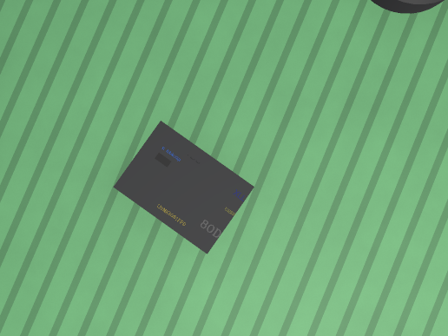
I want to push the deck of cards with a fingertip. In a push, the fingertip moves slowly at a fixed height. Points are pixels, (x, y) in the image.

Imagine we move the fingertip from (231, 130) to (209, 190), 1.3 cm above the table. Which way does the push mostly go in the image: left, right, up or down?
down

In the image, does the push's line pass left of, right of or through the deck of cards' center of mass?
Right of it

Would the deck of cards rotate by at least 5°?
Yes
